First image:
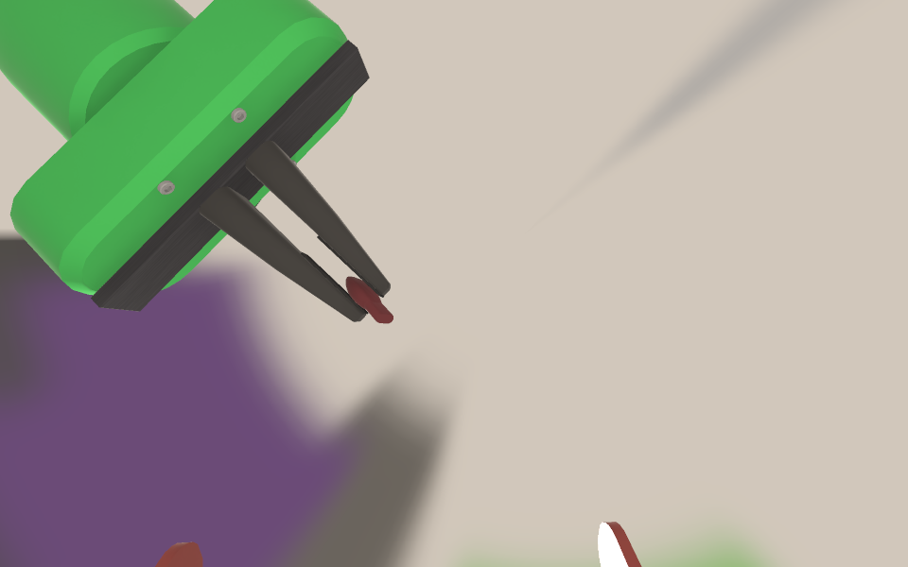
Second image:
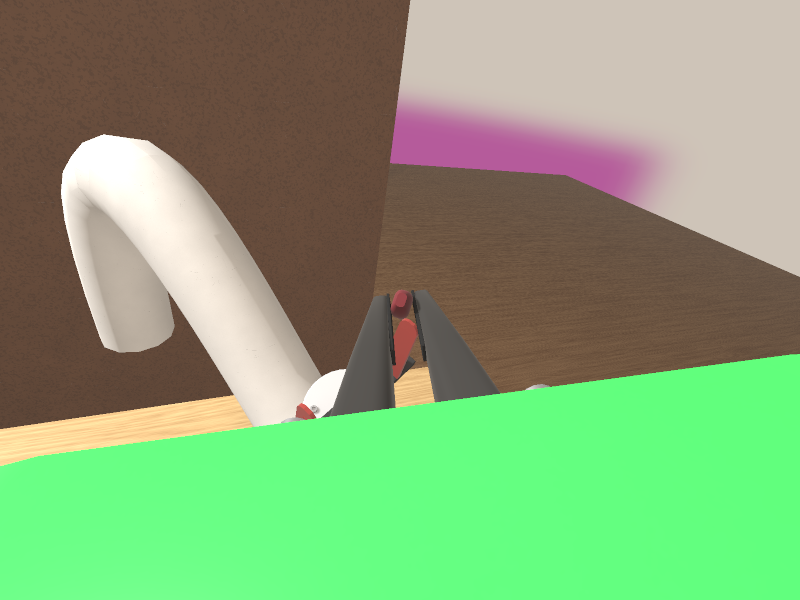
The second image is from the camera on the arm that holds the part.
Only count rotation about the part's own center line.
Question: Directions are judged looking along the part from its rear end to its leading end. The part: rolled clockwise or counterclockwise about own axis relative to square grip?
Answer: Clockwise

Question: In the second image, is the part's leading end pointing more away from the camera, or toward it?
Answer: Away

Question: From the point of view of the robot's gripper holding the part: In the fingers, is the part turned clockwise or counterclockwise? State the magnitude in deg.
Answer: Clockwise, 25.4 deg

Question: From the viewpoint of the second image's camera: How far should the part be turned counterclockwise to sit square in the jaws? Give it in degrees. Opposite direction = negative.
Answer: 25.4

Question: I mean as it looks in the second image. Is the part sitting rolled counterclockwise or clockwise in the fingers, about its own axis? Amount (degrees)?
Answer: Clockwise, 25.4 deg
